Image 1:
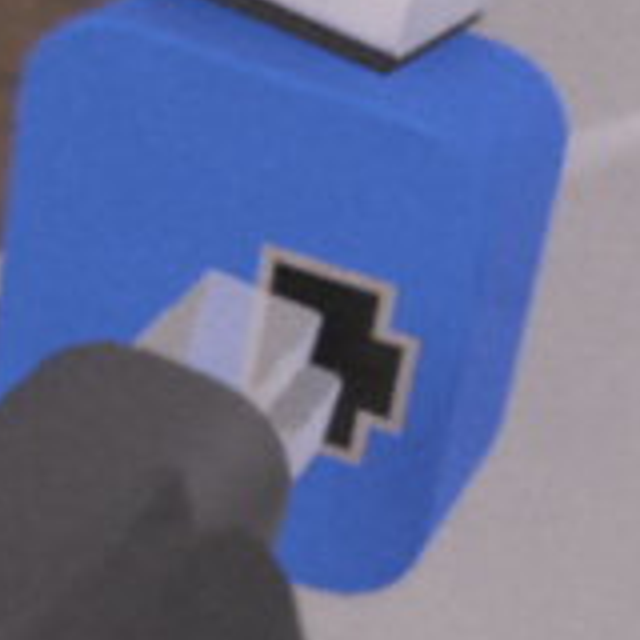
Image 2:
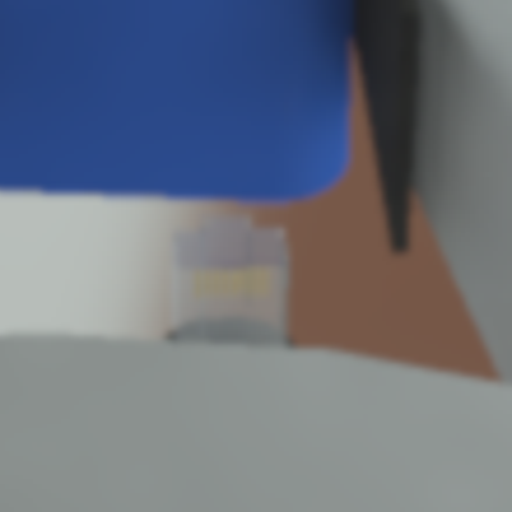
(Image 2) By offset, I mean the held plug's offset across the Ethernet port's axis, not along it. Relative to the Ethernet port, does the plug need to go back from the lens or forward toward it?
Forward toward the lens, 0.6 mm.

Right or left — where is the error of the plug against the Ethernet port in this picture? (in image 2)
Right

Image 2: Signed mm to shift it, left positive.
7.4 mm
